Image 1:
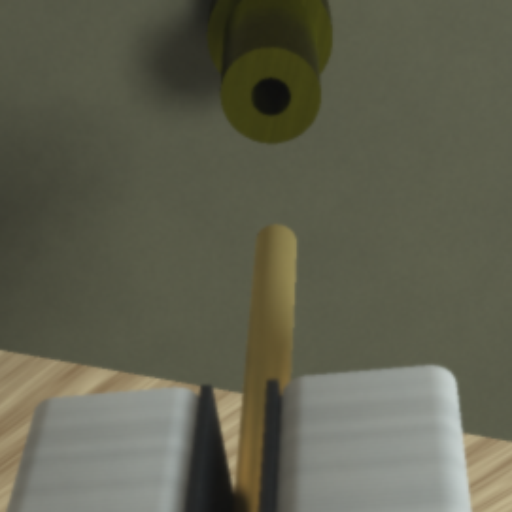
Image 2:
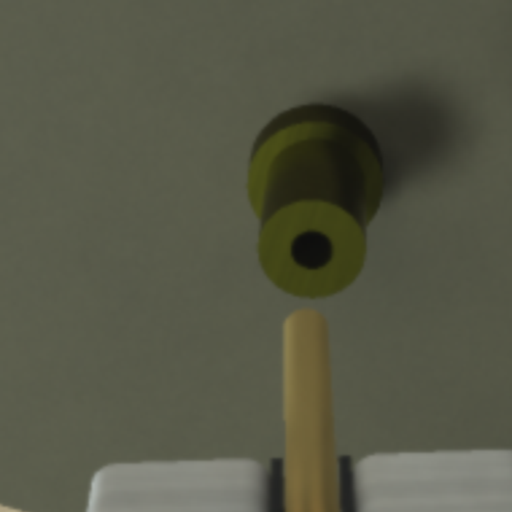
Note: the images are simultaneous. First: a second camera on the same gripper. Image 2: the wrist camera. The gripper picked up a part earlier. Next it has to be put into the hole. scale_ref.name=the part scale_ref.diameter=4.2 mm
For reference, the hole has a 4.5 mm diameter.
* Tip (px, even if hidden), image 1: (276, 239)
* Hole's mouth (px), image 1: (270, 96)
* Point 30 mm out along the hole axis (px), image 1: (272, 226)
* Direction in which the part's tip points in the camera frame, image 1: [0.00, -0.66, 0.75]
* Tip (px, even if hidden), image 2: (306, 325)
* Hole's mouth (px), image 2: (311, 250)
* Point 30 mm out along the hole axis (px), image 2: (304, 390)
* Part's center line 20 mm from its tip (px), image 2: (309, 435)
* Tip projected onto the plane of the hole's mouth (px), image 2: (312, 214)
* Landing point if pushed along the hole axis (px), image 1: (274, 131)

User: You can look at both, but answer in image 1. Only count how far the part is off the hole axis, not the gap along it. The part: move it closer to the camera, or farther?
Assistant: Closer

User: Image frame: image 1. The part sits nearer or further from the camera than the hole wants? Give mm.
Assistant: Further, 4 mm.

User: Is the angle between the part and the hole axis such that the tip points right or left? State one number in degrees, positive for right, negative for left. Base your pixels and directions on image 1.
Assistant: 2

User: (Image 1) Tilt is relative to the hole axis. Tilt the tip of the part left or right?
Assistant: Left

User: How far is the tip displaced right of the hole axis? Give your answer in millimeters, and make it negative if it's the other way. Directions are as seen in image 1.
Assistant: 0

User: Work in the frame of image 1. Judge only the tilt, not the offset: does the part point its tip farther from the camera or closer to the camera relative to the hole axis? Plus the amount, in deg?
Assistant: 0°

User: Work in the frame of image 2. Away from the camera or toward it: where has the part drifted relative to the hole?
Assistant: Toward it

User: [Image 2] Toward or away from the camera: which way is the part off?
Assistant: Toward the camera
